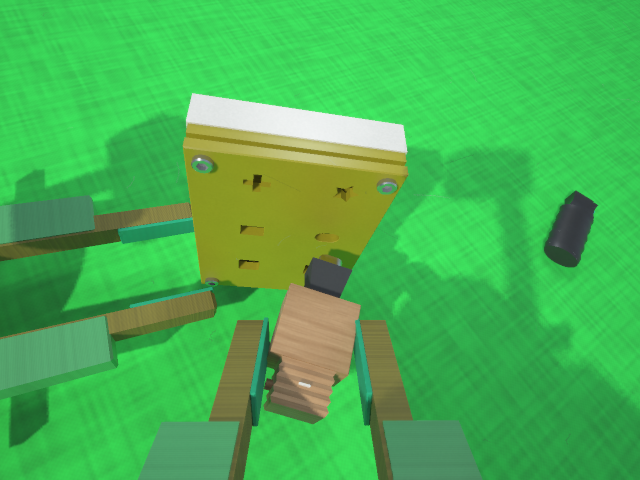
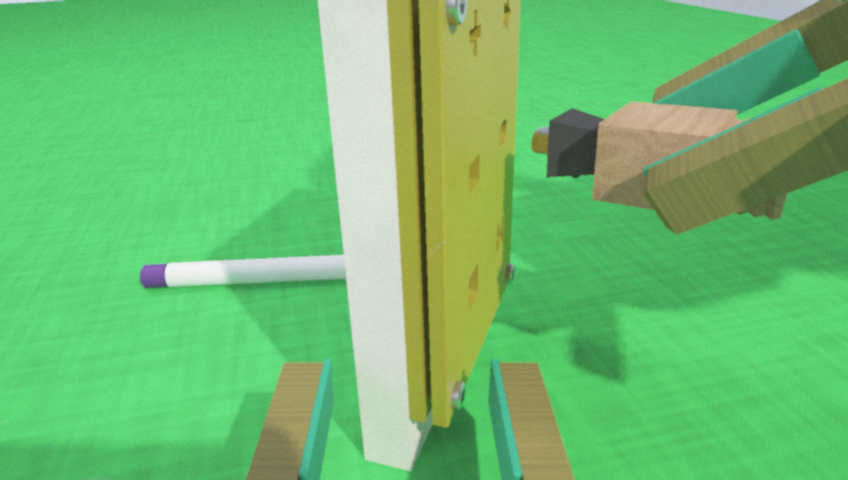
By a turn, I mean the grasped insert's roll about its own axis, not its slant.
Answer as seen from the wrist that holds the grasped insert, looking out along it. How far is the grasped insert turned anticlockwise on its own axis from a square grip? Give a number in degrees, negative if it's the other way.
-13

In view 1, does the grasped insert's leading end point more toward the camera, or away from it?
Away
